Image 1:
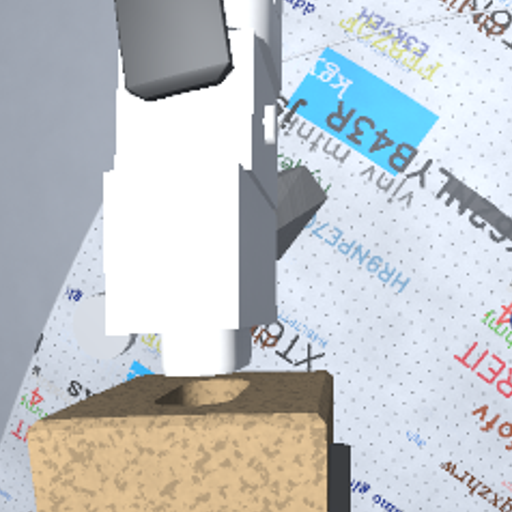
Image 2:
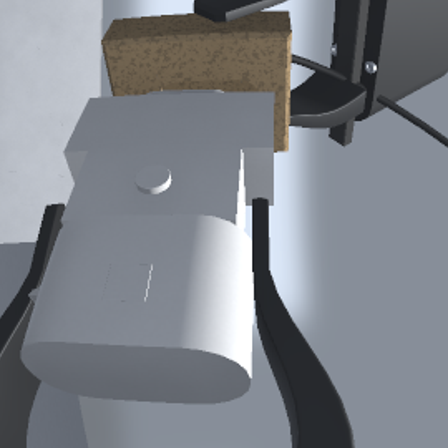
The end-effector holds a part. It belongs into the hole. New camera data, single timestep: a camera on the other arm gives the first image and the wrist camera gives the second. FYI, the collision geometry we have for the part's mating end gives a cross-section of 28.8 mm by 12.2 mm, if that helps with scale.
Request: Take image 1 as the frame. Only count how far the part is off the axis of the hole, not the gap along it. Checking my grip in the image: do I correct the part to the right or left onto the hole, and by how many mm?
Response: Left, 1 mm

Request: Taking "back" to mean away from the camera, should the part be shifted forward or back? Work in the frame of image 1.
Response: forward

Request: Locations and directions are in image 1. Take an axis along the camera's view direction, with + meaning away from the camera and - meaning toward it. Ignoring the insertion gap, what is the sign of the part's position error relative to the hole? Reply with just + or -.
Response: +

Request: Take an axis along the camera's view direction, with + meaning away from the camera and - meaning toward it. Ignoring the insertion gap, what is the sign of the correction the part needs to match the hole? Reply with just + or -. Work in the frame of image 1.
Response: -

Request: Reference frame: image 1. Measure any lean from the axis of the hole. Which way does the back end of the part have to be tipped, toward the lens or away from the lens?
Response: Toward the lens
